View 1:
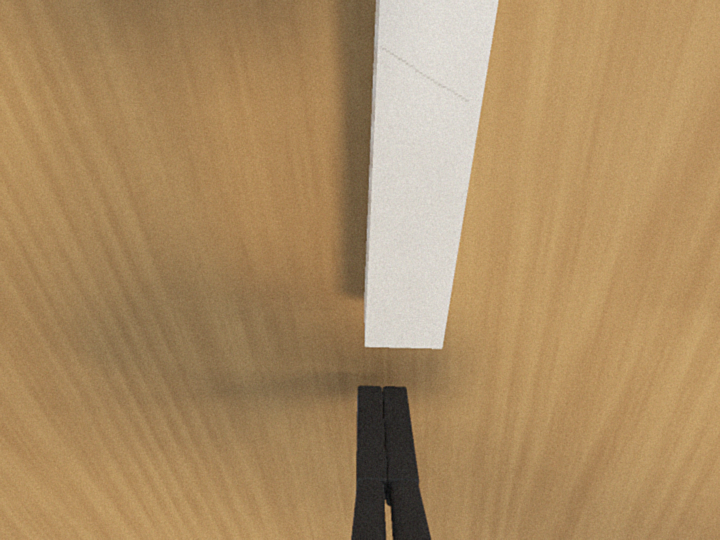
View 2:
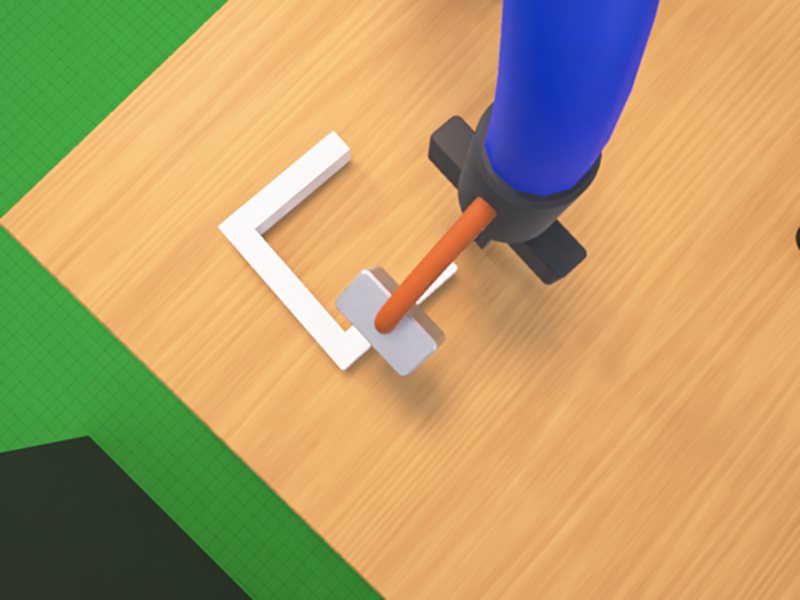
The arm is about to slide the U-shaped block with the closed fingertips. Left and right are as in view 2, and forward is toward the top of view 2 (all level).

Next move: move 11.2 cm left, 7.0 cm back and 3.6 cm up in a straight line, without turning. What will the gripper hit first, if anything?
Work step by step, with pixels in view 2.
Path of the gripper's tip: [480, 238] to [339, 318]
Height above the table: 0.7 cm to 4.3 cm
After 3.0 cm, a finger hits the U-shaped block at [446, 257].
Answer: The U-shaped block
